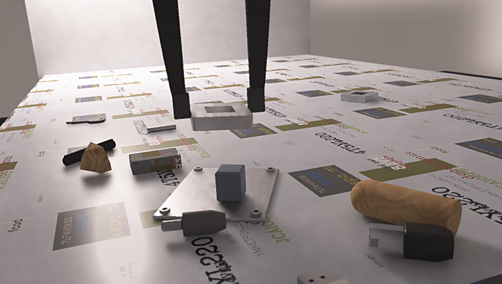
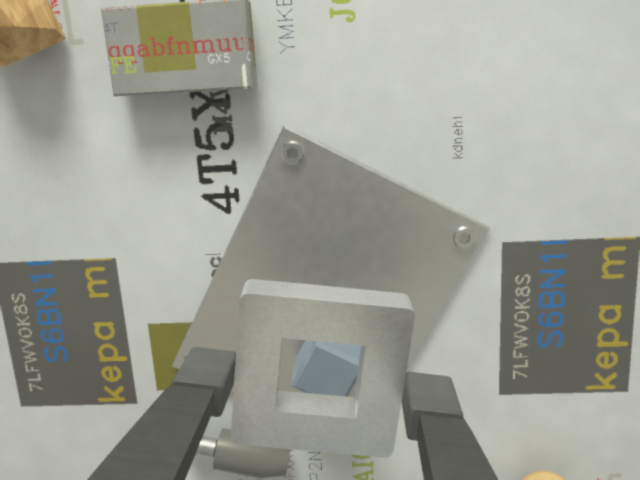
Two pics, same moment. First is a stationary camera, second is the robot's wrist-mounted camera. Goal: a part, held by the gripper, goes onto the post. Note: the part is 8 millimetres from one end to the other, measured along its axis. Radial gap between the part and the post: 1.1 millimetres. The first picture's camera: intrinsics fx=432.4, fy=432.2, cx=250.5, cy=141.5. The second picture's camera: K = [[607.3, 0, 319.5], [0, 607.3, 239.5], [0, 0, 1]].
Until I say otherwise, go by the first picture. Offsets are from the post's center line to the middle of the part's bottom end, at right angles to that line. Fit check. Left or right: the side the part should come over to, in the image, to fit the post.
Right

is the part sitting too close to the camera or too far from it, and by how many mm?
too far from the camera, 16 mm

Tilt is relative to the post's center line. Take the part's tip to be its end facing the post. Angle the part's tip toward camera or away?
toward

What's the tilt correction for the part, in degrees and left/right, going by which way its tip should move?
3° right
